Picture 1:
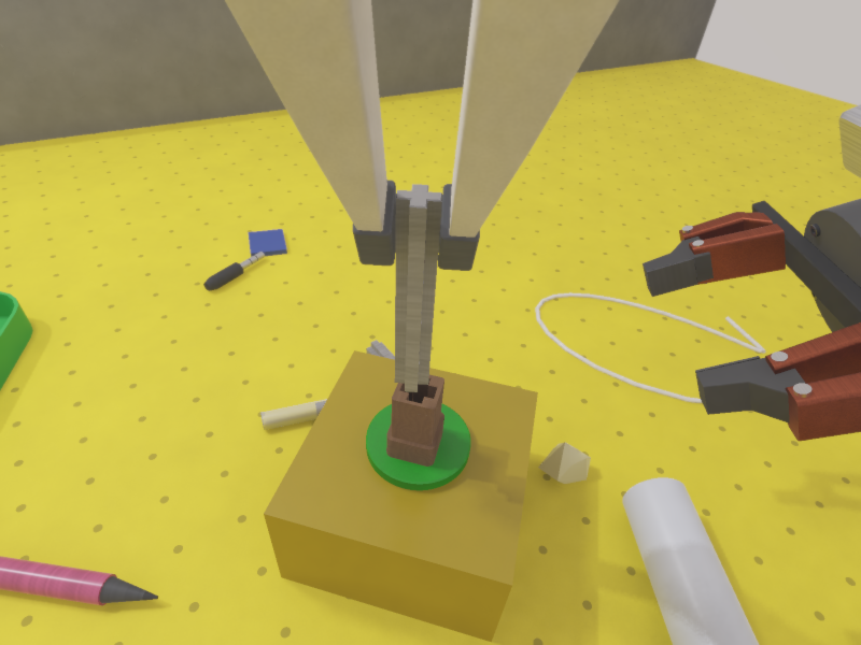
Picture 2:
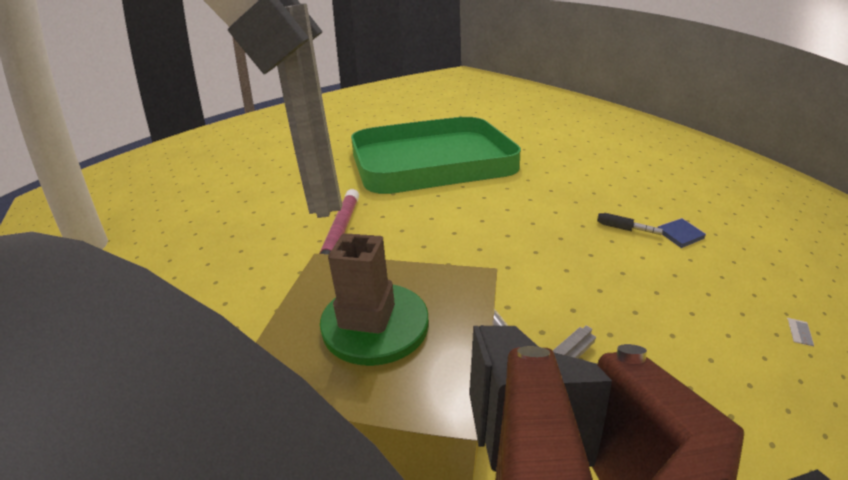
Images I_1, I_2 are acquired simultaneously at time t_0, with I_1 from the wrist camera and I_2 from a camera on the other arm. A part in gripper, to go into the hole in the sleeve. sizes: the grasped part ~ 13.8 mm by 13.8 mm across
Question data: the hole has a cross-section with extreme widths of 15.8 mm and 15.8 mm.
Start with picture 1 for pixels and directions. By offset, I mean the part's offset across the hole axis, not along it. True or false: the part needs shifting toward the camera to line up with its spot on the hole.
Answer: False
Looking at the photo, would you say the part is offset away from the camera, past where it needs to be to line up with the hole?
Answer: No
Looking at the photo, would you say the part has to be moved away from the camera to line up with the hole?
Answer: Yes
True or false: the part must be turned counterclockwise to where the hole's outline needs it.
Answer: False
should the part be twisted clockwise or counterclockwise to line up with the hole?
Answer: clockwise
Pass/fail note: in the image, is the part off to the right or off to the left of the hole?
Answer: Off to the left
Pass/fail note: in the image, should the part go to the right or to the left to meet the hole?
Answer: To the right
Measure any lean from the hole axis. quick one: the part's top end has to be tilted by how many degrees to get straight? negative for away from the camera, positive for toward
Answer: -3°
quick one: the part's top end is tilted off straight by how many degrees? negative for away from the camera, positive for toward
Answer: +3°
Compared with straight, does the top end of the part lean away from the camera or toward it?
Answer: toward
